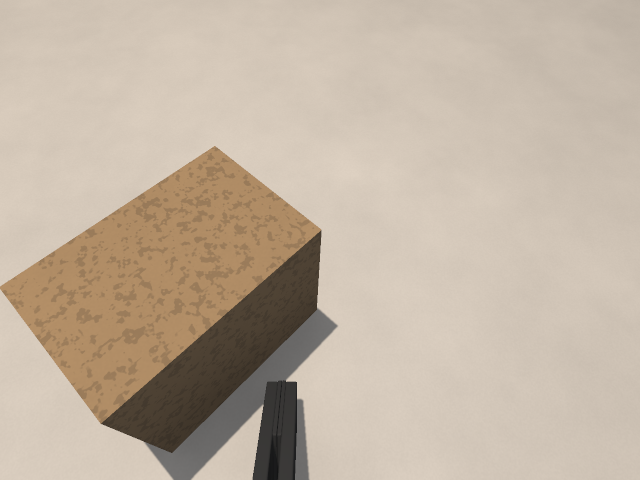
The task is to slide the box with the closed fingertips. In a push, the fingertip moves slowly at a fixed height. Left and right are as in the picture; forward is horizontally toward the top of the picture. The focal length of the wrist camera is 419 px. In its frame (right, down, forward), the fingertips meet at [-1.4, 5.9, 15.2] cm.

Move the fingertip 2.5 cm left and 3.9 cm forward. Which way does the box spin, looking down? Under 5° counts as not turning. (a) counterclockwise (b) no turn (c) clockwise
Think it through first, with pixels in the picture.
The push goes from [282, 403] to [226, 303].
In the picture, it goes mostly up.
The center of mass is at [193, 301]. Projected to the push's height, it's at [205, 324].
The push's line passes right of the center of mass.
Pushing up, right of the center of mass, turns it counterclockwise.
Answer: a
